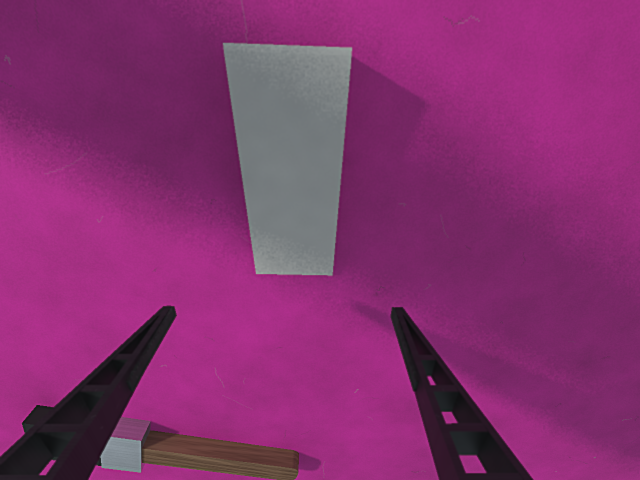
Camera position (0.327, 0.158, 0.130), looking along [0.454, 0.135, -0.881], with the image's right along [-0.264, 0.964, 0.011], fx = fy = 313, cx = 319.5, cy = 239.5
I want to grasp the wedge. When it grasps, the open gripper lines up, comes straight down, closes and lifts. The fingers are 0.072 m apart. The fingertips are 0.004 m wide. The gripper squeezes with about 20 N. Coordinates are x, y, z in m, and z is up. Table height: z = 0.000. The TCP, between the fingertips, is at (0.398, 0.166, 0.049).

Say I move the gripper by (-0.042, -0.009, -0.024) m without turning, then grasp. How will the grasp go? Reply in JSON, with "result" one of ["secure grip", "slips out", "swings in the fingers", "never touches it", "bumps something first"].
{"result": "never touches it"}
